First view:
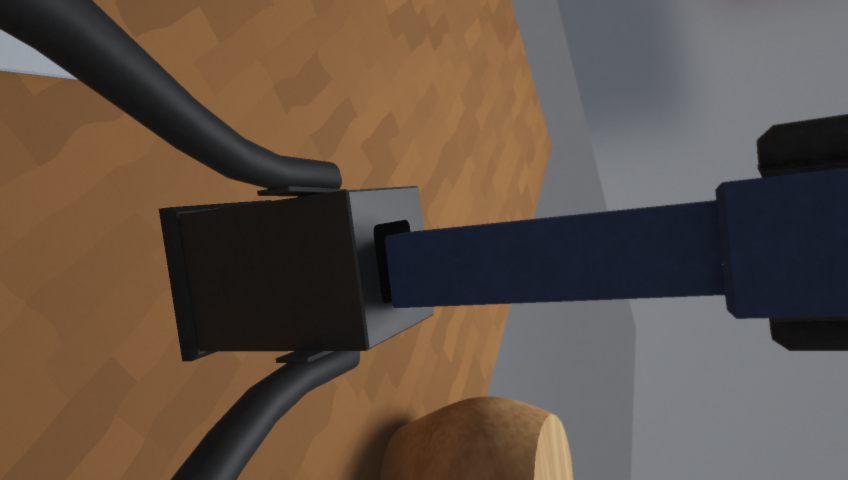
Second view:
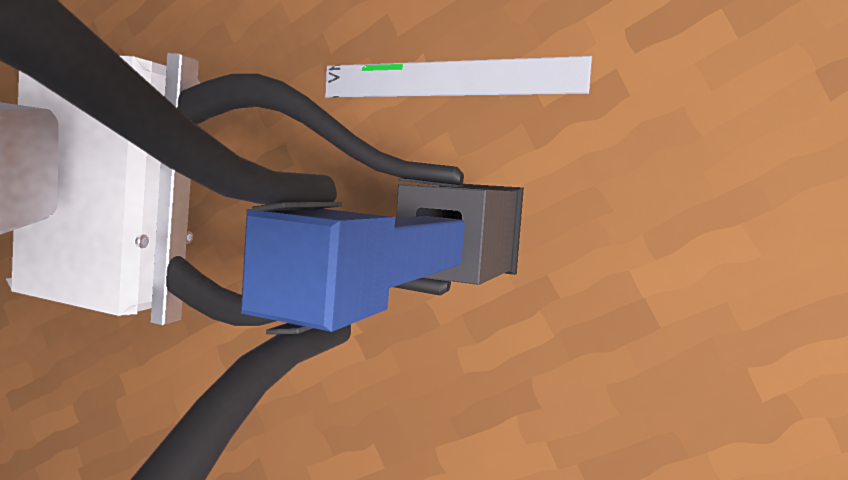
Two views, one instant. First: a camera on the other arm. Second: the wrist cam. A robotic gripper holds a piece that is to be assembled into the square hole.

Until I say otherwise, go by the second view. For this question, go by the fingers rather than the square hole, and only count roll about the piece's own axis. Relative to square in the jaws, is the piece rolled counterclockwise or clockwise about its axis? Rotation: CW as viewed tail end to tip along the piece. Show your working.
Across its tip, its midline runs from (439,263) to (443,217)
Square in the fingers, that would run from (443,263) to (438,217)
So it's rolled about 12° clockwise
=> Clockwise

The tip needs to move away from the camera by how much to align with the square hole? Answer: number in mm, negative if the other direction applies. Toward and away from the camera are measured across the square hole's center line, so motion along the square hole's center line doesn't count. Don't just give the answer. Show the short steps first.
The second view: tip at (441,240), square hole at (437,233)
The first view: tip at (405,268), square hole at (396,259)
Let g be the gap along the axis, d the offset away from the second view's camera, and s the offset downward in the second view
s ≈ 2.1 mm
In the second view it looks -0.8 mm out along the axis: 0.35 g + 0.94 d - 0.02 s = -0.8
In the first view it looks 1.5 mm out along the axis: 0.88 g - 0.45 d + 0.16 s = 1.5
Solving: g = 0.8 mm, d = -1.1 mm
=> 1.1

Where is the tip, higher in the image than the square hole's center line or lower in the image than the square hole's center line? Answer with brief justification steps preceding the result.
Tip at (441,240), square hole at (437,233)
Gap along the axis ≈ 0.8 mm
Pushed straight in, it lands at (442,240)
Its miss has a component of 7.6 px down in the image
Scale that way ≈ 3.58 px/mm
Offset = 7.6 / 3.58 = 2.1 mm
=> Lower
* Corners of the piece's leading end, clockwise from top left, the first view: (384,235), (417,230), (424,296), (393,309)
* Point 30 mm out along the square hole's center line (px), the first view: (563,246)
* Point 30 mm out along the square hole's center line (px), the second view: (392,240)
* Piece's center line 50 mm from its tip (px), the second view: (355,256)
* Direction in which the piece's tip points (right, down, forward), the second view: [0.37, -0.07, 0.93]
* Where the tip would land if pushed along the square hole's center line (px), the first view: (401,268)
